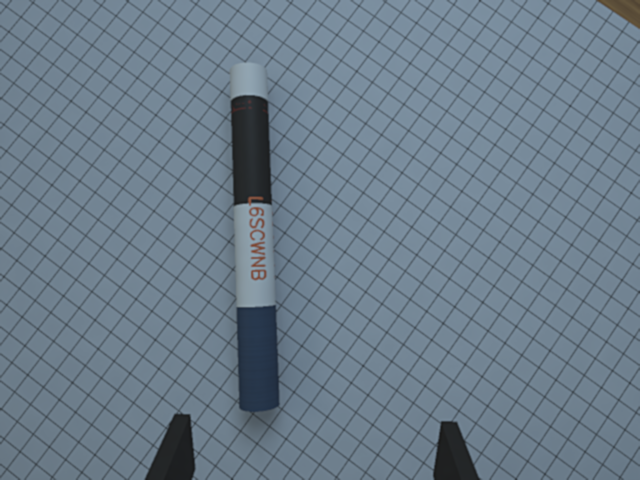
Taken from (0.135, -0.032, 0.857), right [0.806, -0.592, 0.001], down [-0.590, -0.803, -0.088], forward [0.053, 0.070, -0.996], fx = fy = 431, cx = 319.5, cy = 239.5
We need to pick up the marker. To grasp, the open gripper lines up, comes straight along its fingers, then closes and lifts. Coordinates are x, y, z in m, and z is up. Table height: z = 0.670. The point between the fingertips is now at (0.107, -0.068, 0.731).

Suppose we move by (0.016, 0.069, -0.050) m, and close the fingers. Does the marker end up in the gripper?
Yes
